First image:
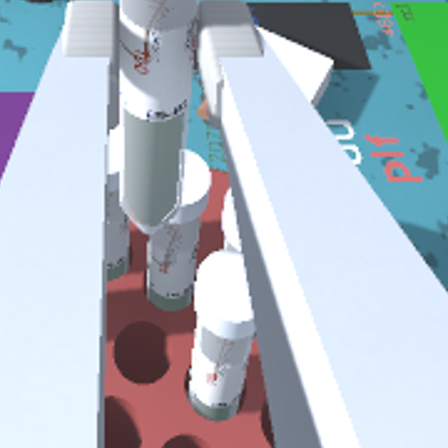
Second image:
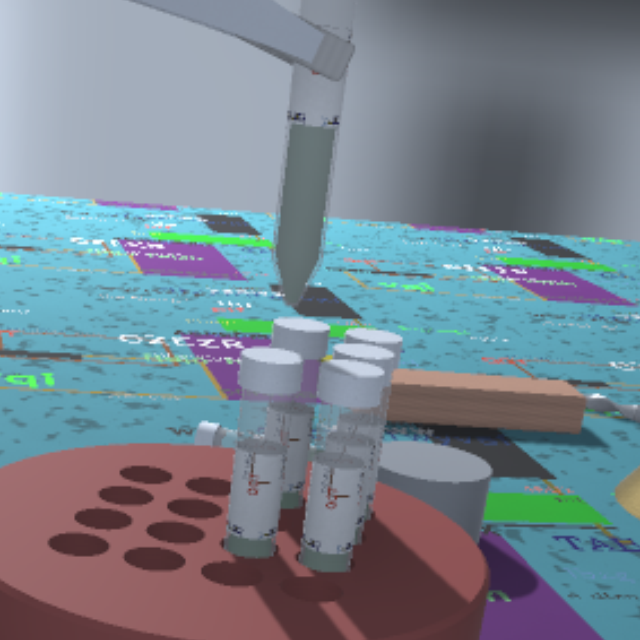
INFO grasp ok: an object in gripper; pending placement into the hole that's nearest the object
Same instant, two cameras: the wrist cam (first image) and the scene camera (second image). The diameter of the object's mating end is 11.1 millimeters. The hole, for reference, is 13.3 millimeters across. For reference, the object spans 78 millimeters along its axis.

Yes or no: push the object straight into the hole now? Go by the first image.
Yes. It's lined up and straight, so push it straight in.
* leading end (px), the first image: (149, 227)
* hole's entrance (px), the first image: (142, 351)
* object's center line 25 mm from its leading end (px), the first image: (152, 144)
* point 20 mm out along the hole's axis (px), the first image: (144, 307)
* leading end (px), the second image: (291, 305)
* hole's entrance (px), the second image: (265, 521)
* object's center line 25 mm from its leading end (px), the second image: (305, 189)
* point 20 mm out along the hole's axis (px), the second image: (275, 439)
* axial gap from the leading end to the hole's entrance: 50.8 mm
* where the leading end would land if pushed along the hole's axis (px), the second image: (264, 521)
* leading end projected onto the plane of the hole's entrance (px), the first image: (143, 353)
